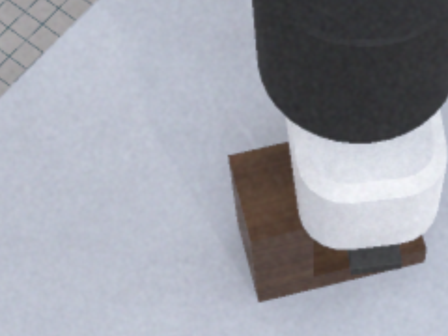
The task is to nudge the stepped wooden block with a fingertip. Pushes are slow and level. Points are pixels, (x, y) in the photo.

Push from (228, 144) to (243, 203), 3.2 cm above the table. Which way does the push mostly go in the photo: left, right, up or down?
down

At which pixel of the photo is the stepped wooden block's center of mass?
(299, 226)

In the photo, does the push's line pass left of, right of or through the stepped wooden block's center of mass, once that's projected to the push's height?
Left of it

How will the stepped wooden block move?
It slides, and turns counterclockwise by about 30° (seen from above).
